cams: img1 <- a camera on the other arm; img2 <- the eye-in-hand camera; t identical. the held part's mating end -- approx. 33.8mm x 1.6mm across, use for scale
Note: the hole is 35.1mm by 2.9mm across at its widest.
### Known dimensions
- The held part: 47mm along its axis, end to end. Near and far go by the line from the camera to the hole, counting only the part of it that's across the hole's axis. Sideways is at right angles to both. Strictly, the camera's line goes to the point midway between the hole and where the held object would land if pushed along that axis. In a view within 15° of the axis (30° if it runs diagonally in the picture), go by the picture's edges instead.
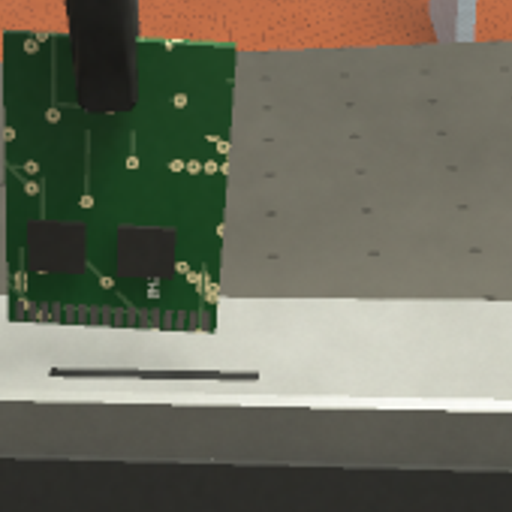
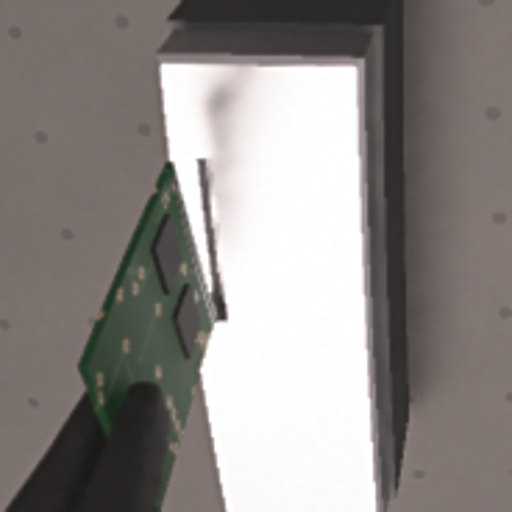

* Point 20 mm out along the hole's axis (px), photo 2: [183, 309]
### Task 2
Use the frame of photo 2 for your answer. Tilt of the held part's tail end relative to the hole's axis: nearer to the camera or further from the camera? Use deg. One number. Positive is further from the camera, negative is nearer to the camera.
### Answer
+5
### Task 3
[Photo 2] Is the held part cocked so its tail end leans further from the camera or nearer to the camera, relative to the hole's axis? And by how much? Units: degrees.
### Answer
Further, 5 deg
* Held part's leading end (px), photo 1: [112, 325]
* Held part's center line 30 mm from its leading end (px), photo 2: [147, 366]
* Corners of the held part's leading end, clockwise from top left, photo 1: [9, 317], [215, 329], [215, 334], [7, 322]
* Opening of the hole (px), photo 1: [153, 374]
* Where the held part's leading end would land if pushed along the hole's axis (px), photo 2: [206, 213]
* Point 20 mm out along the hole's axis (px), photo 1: [145, 265]
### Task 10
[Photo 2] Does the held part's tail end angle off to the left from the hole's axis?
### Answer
No
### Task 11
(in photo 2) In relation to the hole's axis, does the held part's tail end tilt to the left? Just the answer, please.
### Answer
No
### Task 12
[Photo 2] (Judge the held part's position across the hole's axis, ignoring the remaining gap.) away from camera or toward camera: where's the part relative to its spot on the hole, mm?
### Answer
toward camera, 5.3 mm
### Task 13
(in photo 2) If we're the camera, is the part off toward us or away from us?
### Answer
toward us
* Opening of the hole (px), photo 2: [212, 243]
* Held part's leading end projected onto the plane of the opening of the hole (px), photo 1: [116, 375]
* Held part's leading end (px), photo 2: [193, 242]
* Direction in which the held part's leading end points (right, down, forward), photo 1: [-0.04, 0.81, 0.59]
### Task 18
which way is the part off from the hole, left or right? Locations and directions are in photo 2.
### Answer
left
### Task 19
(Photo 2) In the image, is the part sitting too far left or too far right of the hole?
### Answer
Left
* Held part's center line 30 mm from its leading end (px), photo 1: [116, 151]
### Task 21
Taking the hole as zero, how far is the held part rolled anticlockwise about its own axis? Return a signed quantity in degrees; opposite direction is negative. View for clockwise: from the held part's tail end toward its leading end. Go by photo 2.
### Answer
+5
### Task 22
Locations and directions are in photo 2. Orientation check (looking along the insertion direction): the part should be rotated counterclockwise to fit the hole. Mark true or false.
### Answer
False
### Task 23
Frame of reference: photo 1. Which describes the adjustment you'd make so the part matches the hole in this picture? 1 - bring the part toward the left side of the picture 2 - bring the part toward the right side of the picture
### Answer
2
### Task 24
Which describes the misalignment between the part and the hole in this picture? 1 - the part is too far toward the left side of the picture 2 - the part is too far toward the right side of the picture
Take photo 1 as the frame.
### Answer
1
